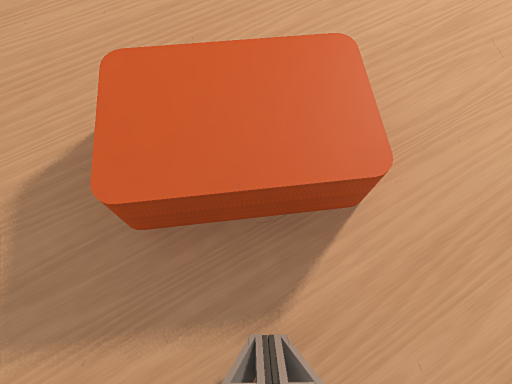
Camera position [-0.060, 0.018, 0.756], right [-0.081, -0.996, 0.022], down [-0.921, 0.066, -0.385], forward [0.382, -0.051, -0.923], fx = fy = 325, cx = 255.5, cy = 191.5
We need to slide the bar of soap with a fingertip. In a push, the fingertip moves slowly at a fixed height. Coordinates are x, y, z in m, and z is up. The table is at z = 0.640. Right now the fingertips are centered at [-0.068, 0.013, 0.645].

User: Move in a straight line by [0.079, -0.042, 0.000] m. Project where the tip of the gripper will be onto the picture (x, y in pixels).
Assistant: [351, 130]

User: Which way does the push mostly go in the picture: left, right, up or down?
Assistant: up

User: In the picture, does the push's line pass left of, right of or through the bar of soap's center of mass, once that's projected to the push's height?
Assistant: Right of it

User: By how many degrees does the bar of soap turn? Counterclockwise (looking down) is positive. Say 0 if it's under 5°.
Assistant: 32
